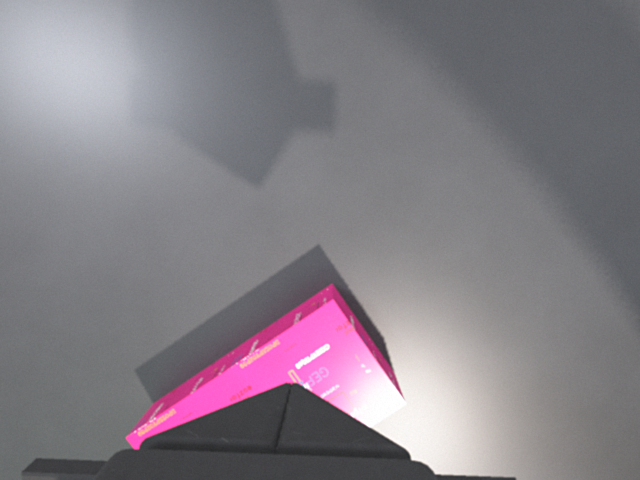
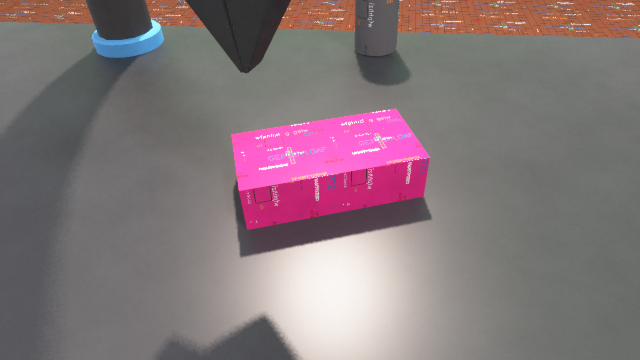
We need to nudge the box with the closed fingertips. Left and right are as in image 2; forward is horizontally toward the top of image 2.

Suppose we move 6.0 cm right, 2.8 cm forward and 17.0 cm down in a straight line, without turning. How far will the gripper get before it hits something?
About 9.6 cm
